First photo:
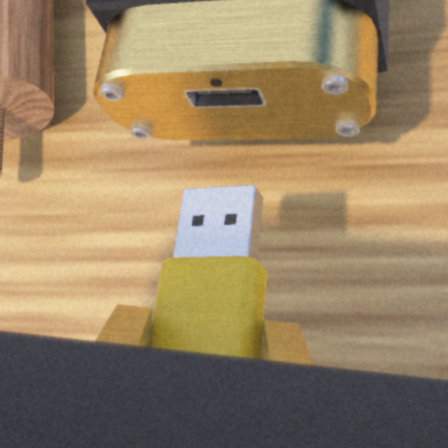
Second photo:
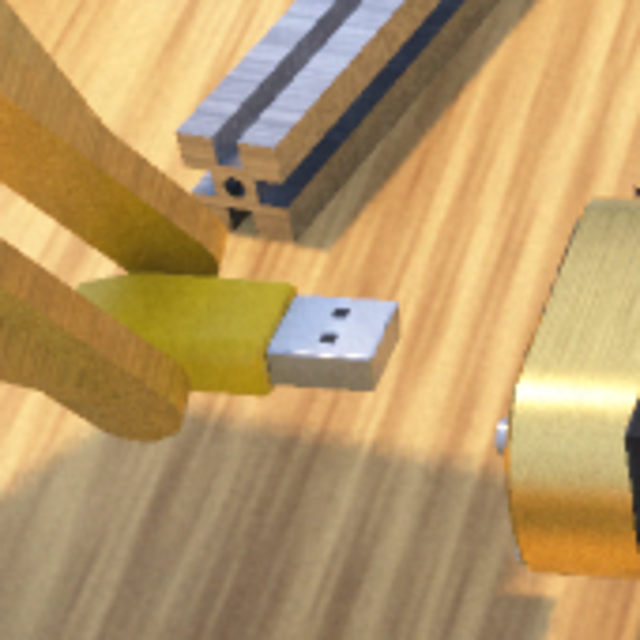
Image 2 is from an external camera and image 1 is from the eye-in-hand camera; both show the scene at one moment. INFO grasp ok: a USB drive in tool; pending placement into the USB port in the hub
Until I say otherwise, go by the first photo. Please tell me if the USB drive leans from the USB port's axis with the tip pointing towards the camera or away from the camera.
Away

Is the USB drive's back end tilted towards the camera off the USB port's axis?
Yes

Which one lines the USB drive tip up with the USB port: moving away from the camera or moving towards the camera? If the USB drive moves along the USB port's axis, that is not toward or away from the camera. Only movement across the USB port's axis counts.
Away

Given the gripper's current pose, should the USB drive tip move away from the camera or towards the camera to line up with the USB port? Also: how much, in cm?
Away, 0.32 cm

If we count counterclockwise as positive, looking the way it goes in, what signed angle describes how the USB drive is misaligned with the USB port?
4.6°

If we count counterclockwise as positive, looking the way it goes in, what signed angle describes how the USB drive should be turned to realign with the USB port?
-4.6°

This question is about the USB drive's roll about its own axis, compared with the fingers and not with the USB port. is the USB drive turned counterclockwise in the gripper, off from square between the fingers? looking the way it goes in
yes

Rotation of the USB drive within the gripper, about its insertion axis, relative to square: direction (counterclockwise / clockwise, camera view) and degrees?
counterclockwise, 22.3°

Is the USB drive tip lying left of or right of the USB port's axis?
Right

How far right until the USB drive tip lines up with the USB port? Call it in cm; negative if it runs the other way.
-0.18

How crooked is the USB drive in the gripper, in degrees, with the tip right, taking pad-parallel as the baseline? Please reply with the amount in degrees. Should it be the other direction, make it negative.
1.2

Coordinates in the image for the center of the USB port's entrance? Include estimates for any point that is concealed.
x=224, y=98

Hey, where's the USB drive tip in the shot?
x=223, y=192

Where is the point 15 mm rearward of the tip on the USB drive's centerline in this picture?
x=211, y=284

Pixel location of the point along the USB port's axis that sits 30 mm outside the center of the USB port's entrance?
x=201, y=267

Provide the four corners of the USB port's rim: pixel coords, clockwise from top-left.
x=185, y=91, x=257, y=89, x=264, y=104, x=194, y=106

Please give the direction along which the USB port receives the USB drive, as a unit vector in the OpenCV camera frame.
[0.13, -0.86, 0.49]

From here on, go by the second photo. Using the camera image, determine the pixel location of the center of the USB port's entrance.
x=558, y=356

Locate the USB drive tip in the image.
x=387, y=346

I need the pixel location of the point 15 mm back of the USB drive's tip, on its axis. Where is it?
x=255, y=337

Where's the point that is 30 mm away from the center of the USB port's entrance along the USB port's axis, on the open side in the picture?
x=299, y=344

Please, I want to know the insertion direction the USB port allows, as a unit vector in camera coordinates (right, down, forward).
[0.98, 0.07, -0.20]

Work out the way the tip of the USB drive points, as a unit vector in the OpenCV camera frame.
[0.98, 0.09, -0.15]

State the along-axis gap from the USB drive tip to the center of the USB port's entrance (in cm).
1.86 cm

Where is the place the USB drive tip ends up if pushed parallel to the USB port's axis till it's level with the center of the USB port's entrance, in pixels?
x=550, y=354

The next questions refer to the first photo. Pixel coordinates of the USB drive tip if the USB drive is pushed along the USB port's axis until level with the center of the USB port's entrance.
x=236, y=90

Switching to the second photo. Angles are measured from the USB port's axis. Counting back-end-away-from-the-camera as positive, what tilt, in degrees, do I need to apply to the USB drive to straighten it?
2.6 degrees

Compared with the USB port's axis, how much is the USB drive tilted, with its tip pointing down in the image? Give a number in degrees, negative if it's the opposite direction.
1.2

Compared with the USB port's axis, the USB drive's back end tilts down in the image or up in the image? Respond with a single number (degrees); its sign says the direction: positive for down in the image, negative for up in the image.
-1.2
